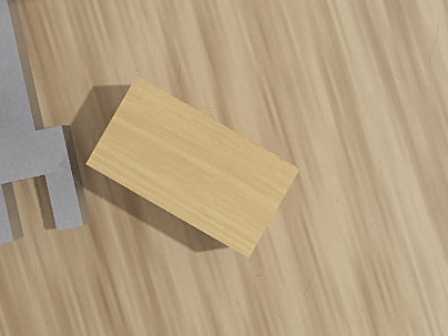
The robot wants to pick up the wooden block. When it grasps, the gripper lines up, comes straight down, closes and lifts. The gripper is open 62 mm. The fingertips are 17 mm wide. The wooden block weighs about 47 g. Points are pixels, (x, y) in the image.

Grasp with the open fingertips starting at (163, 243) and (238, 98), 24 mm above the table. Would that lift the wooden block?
Yes
